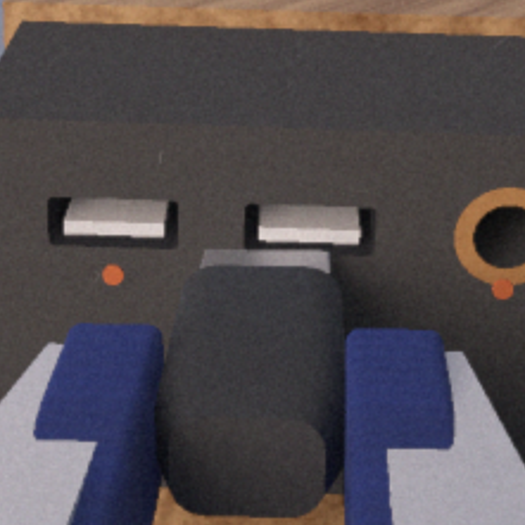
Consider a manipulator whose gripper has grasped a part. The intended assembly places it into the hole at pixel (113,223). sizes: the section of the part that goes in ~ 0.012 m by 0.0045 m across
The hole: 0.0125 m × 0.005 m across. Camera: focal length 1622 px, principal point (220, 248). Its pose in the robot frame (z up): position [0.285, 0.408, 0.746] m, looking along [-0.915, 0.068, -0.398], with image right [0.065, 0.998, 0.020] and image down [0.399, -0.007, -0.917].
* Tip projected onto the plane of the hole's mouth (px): (266, 269)
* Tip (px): (266, 271)
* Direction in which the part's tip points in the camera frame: [0.06, -0.32, 0.94]
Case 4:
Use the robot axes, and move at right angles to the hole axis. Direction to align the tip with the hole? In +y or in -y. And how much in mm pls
-y, 15 mm
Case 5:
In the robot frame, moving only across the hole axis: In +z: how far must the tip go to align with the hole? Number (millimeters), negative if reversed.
4
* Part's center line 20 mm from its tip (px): (258, 351)
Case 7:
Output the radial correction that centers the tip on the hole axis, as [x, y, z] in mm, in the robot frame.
[-1.6, -14.7, 4.3]
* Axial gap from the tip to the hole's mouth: 0 mm
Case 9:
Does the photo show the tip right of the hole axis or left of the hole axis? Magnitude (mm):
Right, 15 mm
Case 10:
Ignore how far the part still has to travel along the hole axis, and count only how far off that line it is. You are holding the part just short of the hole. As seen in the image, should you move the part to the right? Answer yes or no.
No
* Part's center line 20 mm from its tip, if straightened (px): (262, 368)
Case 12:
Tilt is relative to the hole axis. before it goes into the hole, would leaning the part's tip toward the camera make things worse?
no
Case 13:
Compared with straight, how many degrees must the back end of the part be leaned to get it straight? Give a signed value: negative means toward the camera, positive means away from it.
+4°
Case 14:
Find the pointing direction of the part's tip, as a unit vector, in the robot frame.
[-0.99, 0.13, -0.08]
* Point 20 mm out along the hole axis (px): (88, 314)
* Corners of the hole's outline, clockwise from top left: (47, 196), (178, 201), (178, 249), (48, 245)
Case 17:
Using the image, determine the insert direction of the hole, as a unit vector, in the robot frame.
[-0.99, 0.11, 0.00]
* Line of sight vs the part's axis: 20°
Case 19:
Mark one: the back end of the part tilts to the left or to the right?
left
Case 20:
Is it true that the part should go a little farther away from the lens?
No
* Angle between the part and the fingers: 0°
